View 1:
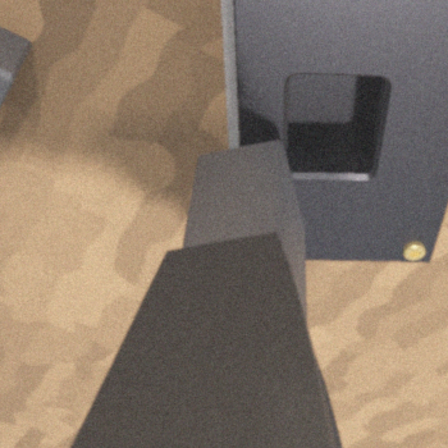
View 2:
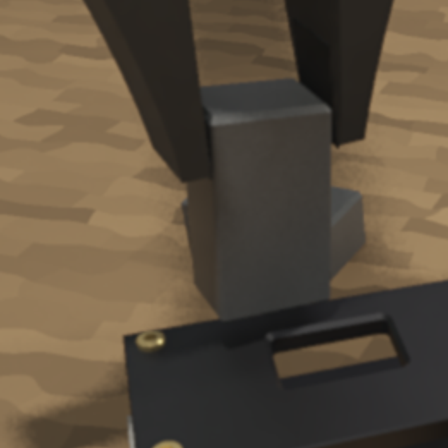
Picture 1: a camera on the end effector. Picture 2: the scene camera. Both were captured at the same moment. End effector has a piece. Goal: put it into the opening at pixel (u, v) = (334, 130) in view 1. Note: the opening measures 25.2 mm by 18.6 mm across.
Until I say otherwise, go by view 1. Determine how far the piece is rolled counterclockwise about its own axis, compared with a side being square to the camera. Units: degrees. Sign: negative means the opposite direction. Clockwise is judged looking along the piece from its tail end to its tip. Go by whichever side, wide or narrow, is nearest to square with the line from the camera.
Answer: 16.5
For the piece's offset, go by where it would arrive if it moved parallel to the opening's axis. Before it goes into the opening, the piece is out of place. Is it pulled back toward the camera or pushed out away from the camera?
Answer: Pushed out
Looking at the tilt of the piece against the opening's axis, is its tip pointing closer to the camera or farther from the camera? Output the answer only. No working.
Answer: Farther
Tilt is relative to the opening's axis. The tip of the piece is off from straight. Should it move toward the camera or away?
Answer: toward
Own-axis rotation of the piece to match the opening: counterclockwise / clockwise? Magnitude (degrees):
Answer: Clockwise, 13.4°
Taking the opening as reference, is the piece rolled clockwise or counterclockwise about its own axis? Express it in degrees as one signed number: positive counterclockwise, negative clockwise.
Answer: 13.4
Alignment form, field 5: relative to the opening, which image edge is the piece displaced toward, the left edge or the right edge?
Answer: Left edge
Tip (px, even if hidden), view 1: [253, 190]
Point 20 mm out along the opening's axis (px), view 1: [343, 197]
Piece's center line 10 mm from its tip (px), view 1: [251, 221]
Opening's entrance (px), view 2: [336, 349]
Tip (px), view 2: [262, 295]
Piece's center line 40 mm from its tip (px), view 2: [256, 115]
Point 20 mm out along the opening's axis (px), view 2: [327, 267]
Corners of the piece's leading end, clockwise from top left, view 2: [199, 288], [296, 269], [325, 301], [225, 322]
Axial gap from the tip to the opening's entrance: 5.6 mm
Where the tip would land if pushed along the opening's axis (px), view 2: [266, 316]
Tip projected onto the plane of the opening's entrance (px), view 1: [253, 173]
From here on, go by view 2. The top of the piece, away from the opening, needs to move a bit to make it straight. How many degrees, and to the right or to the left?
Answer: 5.7° to the left
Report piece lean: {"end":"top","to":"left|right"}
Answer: {"end":"top","to":"right"}
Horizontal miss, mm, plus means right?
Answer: -13.5 mm
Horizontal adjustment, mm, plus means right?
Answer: 13.5 mm
